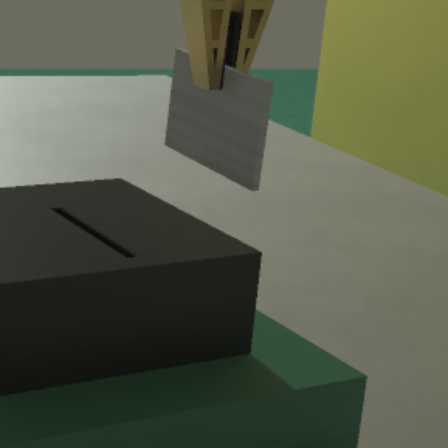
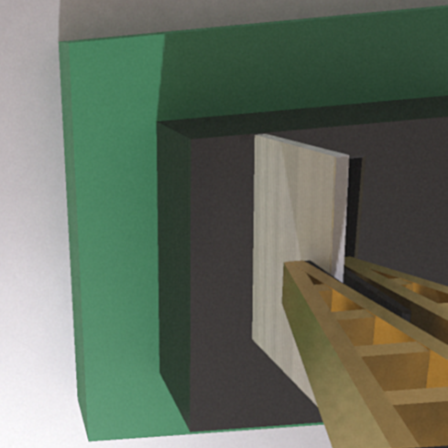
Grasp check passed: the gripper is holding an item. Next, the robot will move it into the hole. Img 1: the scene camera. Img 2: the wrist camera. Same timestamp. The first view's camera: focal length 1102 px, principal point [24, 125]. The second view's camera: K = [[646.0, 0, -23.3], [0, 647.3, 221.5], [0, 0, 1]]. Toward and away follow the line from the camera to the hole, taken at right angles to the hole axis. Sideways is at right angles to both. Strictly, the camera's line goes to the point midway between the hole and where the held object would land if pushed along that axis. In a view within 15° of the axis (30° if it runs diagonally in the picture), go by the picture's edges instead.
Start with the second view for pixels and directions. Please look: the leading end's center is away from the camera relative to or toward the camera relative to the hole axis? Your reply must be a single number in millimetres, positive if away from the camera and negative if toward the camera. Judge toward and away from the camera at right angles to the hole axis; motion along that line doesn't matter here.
-36.4
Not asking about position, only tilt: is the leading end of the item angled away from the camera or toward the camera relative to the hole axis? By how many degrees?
Away, 1.5 deg
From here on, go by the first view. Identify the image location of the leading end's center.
[208, 166]
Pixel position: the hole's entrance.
[92, 230]
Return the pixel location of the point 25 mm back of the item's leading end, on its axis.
[218, 94]
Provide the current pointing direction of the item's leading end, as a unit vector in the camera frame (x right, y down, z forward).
[-0.08, 0.96, 0.26]
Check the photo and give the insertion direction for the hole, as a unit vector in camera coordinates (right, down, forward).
[-0.06, 0.97, 0.22]
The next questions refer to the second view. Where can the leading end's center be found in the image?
[258, 240]
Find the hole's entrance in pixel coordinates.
[349, 250]
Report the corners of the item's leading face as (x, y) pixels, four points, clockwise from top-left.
[254, 134], [265, 133], [262, 338], [252, 338]
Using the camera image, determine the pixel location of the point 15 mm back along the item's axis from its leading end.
[286, 258]
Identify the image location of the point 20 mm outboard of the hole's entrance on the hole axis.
[392, 276]
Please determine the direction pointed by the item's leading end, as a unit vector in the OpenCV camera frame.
[0.01, -0.24, 0.97]
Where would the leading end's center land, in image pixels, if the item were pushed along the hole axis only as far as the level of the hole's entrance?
[223, 213]
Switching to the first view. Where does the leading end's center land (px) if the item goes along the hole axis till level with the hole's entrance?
[202, 234]
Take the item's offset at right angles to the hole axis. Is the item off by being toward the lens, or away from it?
Away from the lens, 8.2 mm.
